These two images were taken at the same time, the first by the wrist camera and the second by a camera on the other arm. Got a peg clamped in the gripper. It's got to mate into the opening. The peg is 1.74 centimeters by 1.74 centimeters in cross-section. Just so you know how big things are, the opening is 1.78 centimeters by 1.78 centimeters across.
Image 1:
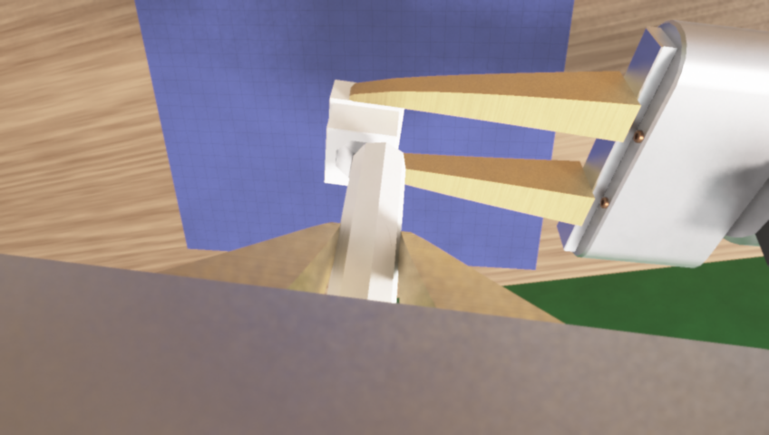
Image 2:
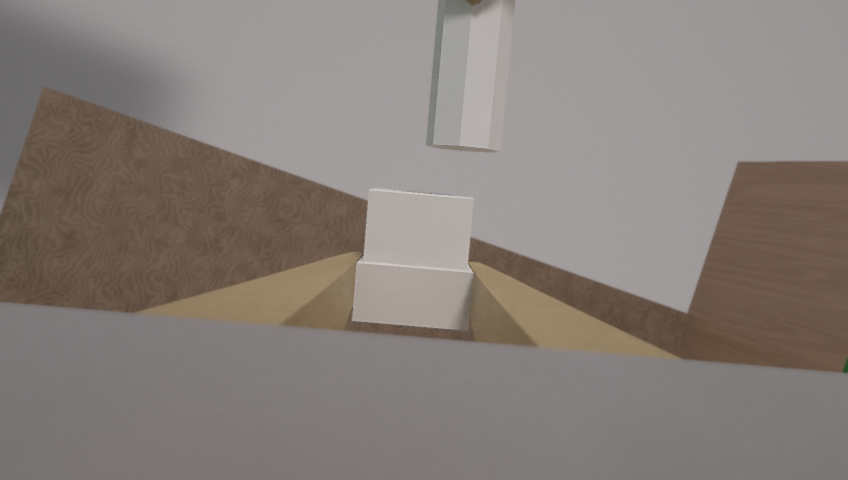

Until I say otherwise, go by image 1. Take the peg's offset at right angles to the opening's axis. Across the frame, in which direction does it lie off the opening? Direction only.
right

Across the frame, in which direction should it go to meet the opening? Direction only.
left

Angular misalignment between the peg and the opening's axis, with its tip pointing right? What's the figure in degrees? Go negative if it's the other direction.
0

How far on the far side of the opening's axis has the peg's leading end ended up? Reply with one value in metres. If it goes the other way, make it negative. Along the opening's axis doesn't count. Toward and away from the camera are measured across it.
-0.010

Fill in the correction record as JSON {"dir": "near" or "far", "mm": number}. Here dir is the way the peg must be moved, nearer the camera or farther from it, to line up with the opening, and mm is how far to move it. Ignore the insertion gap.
{"dir": "far", "mm": 10}

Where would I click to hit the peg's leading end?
x=379, y=163

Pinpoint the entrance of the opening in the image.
x=359, y=161

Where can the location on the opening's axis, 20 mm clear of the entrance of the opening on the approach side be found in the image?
x=353, y=195

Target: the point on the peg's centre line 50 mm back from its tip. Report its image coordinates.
x=365, y=269

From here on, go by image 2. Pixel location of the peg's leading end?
x=462, y=148

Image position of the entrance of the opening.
x=421, y=192

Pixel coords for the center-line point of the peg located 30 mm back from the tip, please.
x=473, y=26

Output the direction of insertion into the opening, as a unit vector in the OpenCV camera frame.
[-0.09, 0.99, 0.09]

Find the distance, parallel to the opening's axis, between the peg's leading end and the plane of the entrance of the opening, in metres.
0.012 m

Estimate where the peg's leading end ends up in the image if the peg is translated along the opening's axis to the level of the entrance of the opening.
x=458, y=196

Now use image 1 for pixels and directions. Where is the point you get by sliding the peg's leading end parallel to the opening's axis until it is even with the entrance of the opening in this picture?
x=381, y=143
